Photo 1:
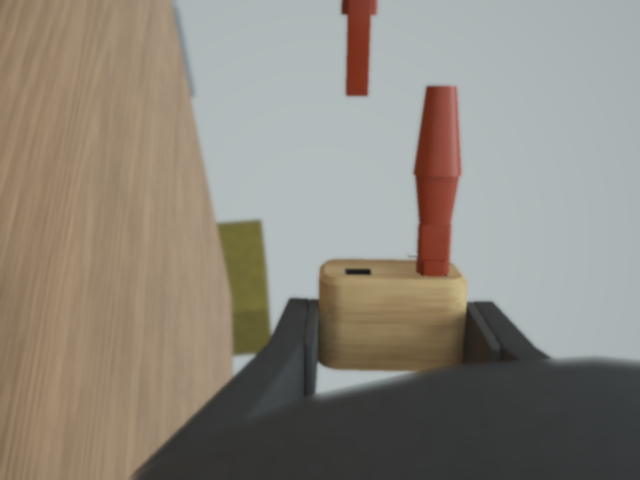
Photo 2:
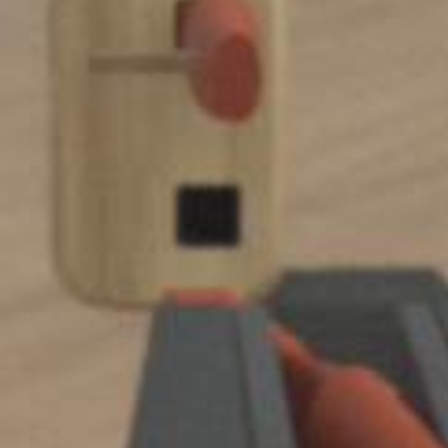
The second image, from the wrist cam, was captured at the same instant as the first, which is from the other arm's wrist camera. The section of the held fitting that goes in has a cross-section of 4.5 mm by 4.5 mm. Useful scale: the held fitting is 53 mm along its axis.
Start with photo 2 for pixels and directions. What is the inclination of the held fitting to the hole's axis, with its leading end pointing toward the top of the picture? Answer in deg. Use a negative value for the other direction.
0
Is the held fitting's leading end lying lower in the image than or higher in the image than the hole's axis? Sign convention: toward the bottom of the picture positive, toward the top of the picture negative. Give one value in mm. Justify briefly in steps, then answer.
Leading end at x=195, y=320, hole at x=208, y=216
Gap along the axis ≈ 36.1 mm
Pushed straight in, it lands at x=175, y=228
Its miss has a component of 12.1 px toward the bottom of the picture
Scale that way ≈ 12.01 px/mm
Offset = 12.1 / 12.01 = 1.0 mm
Answer: +1.0
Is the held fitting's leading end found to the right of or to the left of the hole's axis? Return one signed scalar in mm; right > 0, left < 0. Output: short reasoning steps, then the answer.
Leading end at x=195, y=320, hole at x=208, y=216
Gap along the axis ≈ 36.1 mm
Pushed straight in, it lands at x=175, y=228
Its miss has a component of 32.6 px left
Scale that way ≈ 12.22 px/mm
Offset = 32.6 / 12.22 = 2.7 mm
Answer: -2.7
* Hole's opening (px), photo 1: x=358, y=271
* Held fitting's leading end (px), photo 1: x=356, y=94
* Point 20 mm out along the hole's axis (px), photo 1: x=360, y=175
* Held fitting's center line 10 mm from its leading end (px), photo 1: x=358, y=42
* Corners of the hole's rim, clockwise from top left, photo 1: x=345, y=268, x=369, y=268, x=371, y=275, x=345, y=274
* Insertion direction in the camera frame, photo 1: [-0.01, 0.98, 0.20]
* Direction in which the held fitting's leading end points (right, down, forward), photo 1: [-0.01, 0.92, 0.38]
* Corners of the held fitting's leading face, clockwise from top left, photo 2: x=162, y=288, x=228, y=285, x=228, y=352, x=162, y=355
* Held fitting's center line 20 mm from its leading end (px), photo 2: x=274, y=390
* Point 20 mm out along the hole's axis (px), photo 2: x=222, y=261
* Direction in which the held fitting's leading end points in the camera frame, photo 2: [-0.17, -0.06, 0.98]
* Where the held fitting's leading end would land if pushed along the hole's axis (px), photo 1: x=352, y=268
